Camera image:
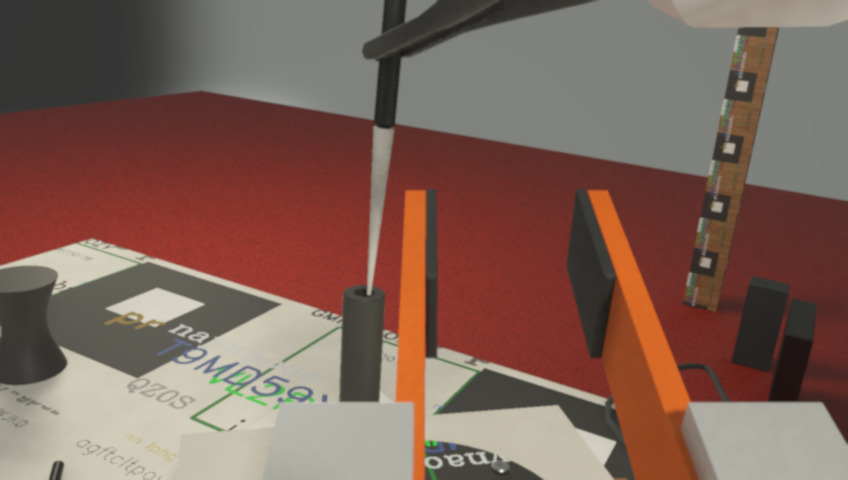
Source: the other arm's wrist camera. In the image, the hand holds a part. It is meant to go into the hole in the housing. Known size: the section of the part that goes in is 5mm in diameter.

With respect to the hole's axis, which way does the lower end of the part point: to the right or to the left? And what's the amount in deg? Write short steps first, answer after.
Lower end at (368, 294)
50 mm back along its center line: (386, 99)
If it were straight, that would be at (378, 99)
The difference has a component of 8.3 px to the right
At about 4.21 px/mm, that's 8.3 / 4.21 = 2.0 mm
Its top leans asin(2.0 / 50) = 2° that way, so its lower end points to the left
Answer: 2° left

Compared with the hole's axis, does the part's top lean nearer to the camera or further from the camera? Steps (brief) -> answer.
If it were straight, the part would be seen about 67° from end-on
It's seen about 69° from end-on
Its top leans 69 - 67 = 2° further from the camera, so its lower end points nearer to the camera
Answer: further

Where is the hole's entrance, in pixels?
(364, 292)

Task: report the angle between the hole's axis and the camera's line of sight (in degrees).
67

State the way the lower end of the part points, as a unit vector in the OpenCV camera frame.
[-0.11, 0.95, 0.28]

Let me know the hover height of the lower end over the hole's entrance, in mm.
0.1

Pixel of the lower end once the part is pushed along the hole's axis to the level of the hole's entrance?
(368, 294)

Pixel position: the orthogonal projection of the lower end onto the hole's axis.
(364, 292)
